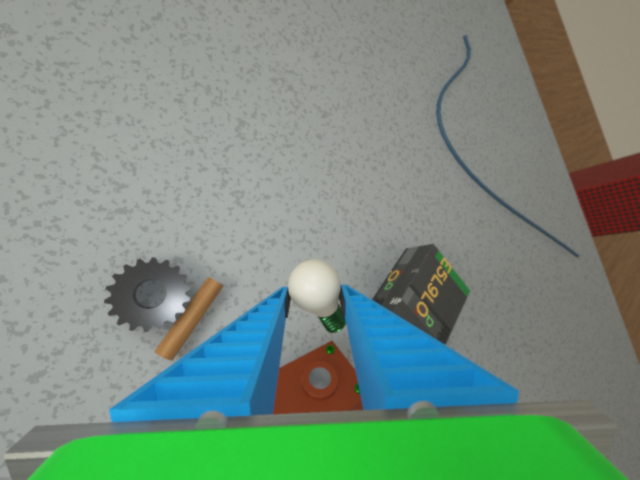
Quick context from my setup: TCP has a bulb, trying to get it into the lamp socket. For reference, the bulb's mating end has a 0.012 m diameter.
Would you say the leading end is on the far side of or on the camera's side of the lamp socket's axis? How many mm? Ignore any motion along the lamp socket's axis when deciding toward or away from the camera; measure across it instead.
5.2 mm to the far side
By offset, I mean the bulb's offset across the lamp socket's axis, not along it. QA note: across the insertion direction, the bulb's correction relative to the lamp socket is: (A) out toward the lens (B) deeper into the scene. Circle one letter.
A
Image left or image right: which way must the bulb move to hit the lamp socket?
Image left
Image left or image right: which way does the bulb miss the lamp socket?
Image right
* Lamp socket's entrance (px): (319, 377)
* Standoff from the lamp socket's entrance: 39.4 mm
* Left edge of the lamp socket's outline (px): (308, 375)
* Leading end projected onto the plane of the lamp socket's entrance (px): (329, 370)
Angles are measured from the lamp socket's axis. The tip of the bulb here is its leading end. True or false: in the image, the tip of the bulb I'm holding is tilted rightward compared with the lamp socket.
True
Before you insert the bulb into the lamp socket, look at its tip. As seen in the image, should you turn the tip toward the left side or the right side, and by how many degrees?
The left side, 28 degrees
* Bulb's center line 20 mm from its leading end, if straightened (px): (340, 294)
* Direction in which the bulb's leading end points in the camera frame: [0.40, 0.80, 0.45]
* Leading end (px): (336, 323)
